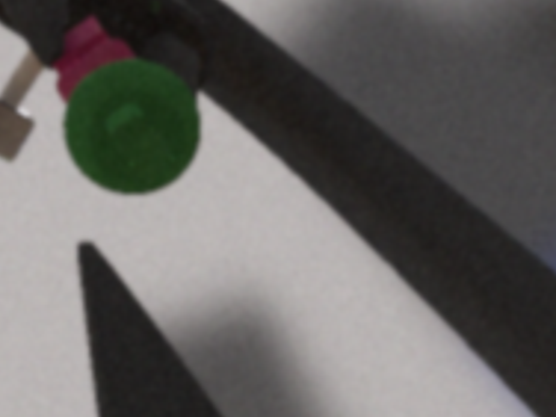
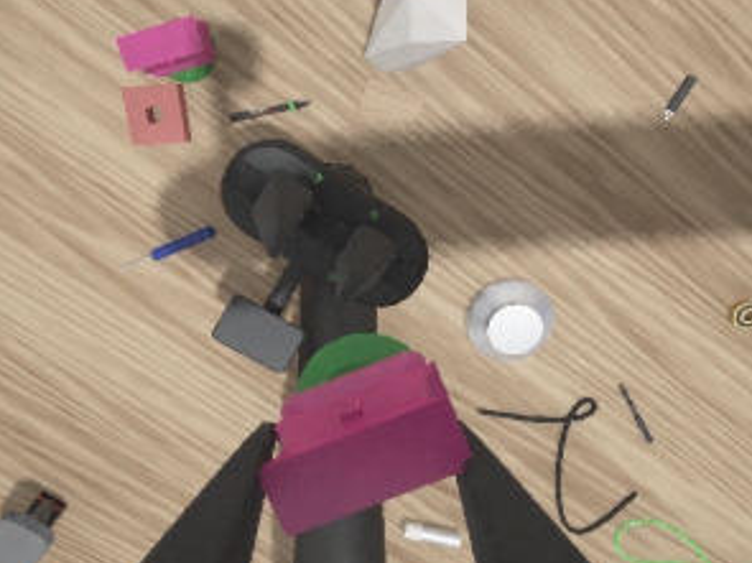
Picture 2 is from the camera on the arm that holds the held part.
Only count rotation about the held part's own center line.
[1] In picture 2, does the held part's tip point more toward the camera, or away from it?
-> Away
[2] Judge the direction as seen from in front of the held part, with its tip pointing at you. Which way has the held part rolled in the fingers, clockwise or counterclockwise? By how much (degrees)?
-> Clockwise, 21.7°
